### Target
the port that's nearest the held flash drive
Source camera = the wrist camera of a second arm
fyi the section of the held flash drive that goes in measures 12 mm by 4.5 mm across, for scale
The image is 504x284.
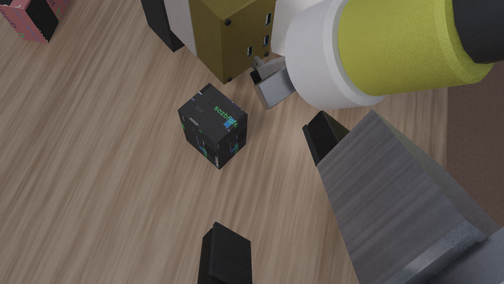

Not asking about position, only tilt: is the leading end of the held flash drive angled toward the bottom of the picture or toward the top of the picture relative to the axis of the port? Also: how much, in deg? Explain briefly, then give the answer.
Leading end at (254, 60)
10 mm back along its center line: (261, 68)
If it were straight, that would be at (261, 68)
The difference has a component of 0.7 px toward the bottom of the picture
At about 1.19 px/mm, that's 0.7 / 1.19 = 0.6 mm
Its rear end leans asin(0.6 / 10) = 3° that way, so its leading end points toward the top of the picture
So: 3° up
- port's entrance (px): (249, 51)
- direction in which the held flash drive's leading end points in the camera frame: [-0.60, -0.74, 0.31]
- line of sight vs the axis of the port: 63°
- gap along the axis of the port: 9.1 mm
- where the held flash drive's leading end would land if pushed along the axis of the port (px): (247, 54)
